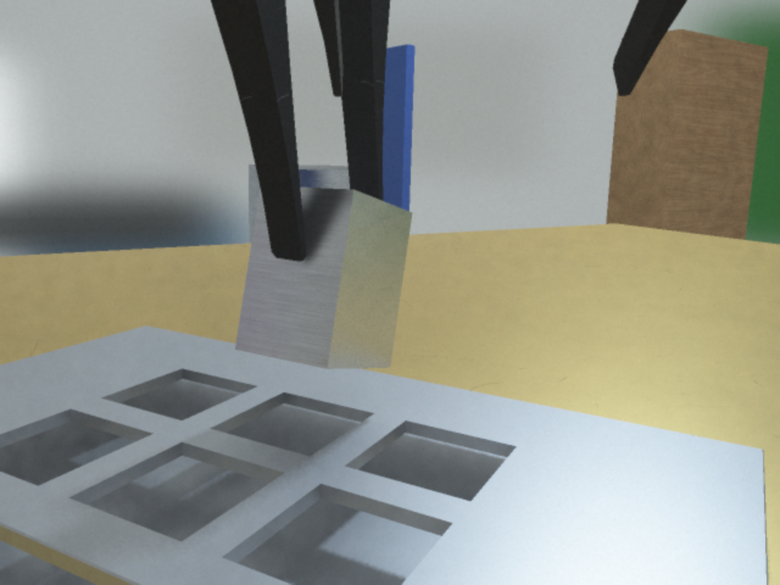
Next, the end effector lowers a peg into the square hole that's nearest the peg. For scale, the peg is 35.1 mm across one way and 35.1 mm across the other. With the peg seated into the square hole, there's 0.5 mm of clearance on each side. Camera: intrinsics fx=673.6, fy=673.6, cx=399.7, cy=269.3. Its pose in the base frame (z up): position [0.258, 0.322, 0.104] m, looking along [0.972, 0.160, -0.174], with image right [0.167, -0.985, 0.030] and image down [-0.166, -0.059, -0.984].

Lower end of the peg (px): (314, 358)
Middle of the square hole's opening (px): (295, 420)
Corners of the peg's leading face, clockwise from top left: (234, 349), (305, 350), (390, 367), (327, 369)
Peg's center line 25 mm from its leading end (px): (326, 280)
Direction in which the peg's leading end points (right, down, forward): [-0.14, 0.99, -0.05]
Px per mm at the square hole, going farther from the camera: 1.3
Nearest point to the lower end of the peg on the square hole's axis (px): (295, 366)
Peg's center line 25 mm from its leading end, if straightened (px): (315, 281)
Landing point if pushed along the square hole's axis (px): (314, 411)
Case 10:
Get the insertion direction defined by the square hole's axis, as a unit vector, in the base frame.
[0.00, 0.00, -1.00]
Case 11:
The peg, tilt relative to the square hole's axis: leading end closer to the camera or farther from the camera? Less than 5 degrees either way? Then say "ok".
Closer
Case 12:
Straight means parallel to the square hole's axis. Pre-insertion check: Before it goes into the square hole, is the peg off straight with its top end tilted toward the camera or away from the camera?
Its top end is tilted 12° away from the camera.
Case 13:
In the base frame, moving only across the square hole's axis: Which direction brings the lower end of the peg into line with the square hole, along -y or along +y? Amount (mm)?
4 mm +y
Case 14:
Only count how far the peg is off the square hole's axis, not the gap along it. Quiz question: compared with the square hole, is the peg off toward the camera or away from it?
Away from it
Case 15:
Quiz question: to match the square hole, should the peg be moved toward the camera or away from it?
Toward it
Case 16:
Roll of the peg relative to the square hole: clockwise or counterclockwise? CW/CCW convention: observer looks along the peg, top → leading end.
Clockwise
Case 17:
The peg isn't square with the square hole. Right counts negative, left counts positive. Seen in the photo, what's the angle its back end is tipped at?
-8°
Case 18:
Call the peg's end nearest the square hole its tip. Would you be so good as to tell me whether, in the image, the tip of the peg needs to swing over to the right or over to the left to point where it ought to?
It needs to swing 8° over to the right.
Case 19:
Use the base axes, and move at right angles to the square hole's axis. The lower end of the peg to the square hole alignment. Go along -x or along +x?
-x
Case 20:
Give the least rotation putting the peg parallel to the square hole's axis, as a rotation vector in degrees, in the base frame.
[-4, -14, 0]
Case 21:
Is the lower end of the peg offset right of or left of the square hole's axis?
Right
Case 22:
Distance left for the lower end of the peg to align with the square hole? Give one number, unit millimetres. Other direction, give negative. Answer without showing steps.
6
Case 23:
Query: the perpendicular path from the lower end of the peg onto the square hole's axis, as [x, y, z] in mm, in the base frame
[-8.6, 3.5, 0.0]
